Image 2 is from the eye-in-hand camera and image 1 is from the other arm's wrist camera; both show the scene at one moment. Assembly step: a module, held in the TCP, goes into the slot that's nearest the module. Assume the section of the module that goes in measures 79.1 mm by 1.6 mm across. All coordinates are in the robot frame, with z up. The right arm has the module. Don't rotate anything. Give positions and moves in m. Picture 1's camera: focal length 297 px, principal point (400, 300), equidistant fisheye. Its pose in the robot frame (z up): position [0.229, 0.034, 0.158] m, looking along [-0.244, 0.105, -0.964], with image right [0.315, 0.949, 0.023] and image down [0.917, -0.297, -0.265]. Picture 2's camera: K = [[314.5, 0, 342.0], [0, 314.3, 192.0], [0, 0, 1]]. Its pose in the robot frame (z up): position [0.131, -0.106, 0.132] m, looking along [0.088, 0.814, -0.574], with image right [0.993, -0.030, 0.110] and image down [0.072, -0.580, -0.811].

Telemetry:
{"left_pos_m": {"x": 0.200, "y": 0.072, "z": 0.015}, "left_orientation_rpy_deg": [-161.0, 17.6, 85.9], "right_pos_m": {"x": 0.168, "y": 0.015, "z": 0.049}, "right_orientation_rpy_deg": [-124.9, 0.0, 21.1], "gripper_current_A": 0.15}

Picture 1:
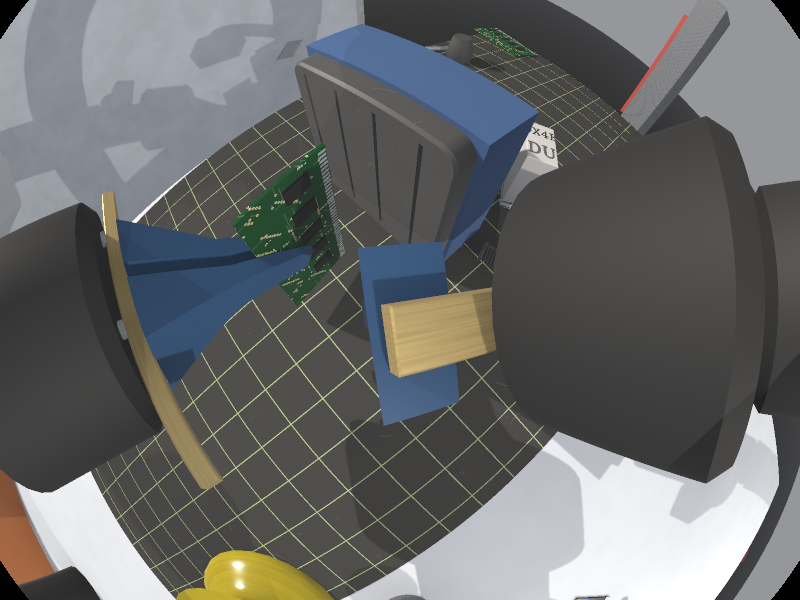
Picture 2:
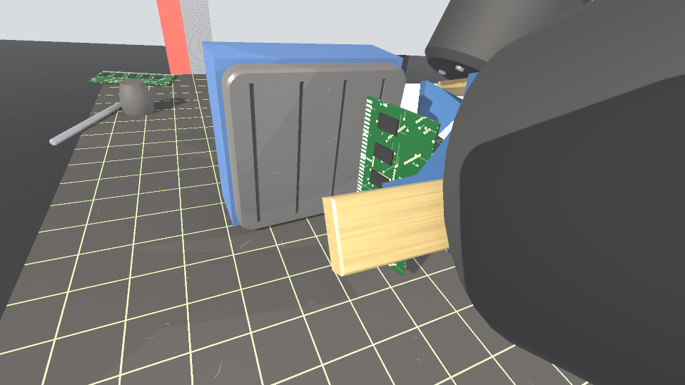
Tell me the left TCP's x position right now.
0.200 m
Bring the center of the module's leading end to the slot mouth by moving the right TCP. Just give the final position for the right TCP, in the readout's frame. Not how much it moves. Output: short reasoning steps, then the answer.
Now at {"x": 0.168, "y": 0.015, "z": 0.049}
Move by {"x": -0.011, "y": 0.022, "z": 0.000}
x: 0.168 - 0.011 = 0.157
y: 0.015 + 0.022 = 0.037
z: 0.049 + 0.000 = 0.049
=> {"x": 0.157, "y": 0.037, "z": 0.049}
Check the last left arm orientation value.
[-161.0, 17.6, 85.9]
